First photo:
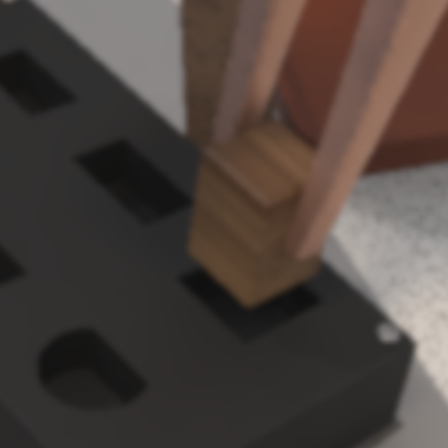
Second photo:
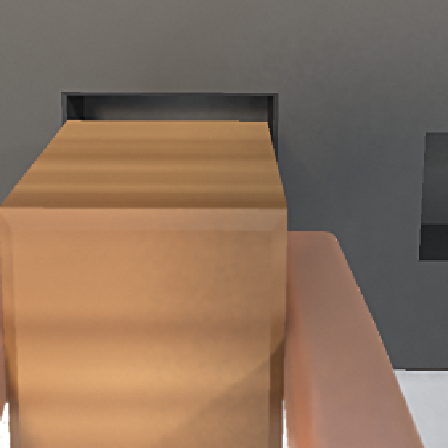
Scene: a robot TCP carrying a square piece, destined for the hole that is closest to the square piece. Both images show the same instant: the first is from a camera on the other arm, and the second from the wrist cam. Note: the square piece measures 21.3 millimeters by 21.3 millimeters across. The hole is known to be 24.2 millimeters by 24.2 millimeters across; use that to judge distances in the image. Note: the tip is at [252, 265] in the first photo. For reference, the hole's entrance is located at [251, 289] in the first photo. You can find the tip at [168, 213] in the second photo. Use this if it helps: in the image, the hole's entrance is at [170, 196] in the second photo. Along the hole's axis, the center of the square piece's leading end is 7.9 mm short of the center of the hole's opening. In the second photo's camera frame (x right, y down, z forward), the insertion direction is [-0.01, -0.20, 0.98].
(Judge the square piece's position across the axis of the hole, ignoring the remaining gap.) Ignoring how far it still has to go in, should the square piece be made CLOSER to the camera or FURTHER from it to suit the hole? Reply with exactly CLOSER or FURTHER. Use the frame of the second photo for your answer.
FURTHER
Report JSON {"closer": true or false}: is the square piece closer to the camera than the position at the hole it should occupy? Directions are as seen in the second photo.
{"closer": true}
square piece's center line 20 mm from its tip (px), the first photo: [264, 200]
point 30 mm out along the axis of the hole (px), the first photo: [268, 192]
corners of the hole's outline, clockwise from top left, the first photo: [177, 278], [256, 240], [322, 300], [245, 342]
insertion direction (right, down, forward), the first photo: [-0.23, 0.67, 0.70]
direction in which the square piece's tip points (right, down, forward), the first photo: [-0.23, 0.67, 0.70]
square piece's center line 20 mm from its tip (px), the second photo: [155, 285]
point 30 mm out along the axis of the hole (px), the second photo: [151, 301]
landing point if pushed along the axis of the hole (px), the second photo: [172, 191]
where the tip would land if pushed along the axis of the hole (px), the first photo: [248, 289]
